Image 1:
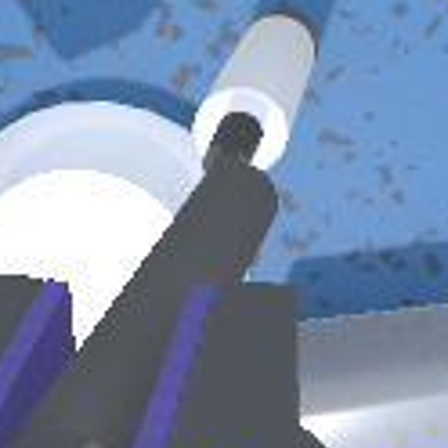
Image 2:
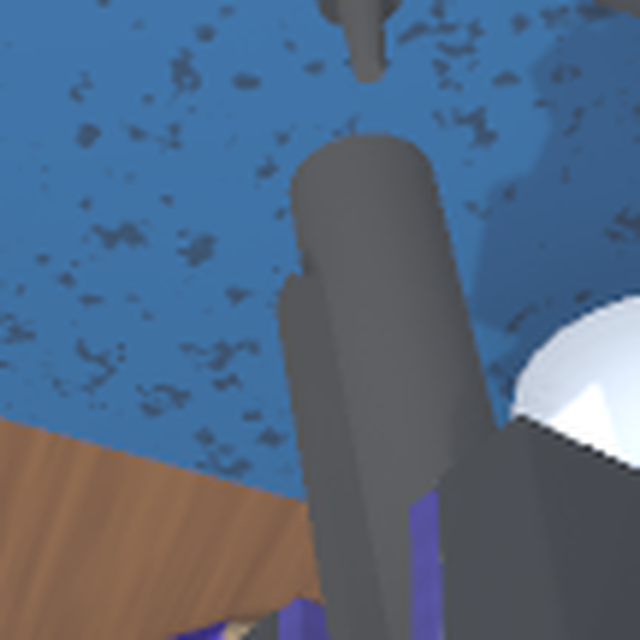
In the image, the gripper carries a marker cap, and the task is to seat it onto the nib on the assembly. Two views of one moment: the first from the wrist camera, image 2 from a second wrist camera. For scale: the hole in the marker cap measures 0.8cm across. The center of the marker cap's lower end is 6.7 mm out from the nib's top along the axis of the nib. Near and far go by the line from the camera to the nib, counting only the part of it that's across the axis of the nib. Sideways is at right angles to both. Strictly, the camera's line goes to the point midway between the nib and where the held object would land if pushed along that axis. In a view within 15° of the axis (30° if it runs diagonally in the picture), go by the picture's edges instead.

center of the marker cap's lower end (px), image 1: [238, 199]
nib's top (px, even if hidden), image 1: [213, 189]
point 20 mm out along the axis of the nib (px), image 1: [180, 260]
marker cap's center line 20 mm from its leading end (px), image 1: [193, 272]
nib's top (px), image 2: [368, 72]
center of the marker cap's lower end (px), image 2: [361, 186]
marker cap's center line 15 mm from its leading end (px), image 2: [393, 338]
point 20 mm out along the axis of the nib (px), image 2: [395, 282]
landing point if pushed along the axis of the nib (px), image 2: [353, 120]
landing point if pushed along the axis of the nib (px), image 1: [246, 177]
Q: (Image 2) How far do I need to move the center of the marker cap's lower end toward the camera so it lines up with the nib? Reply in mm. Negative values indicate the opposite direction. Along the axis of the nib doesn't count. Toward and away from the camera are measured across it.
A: 4.7
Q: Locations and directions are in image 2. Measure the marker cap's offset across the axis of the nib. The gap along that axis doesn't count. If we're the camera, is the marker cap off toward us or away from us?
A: away from us
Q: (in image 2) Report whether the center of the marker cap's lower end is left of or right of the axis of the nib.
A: left
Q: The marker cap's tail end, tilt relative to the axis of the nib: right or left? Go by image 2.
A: right
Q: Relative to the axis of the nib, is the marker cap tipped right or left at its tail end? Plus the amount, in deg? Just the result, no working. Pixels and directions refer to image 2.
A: right, 4 deg
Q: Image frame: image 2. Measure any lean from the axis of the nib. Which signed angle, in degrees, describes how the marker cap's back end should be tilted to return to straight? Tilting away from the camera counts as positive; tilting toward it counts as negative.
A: +3°
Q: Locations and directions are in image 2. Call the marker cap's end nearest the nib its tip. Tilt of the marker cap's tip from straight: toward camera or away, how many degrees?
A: Away, 3°
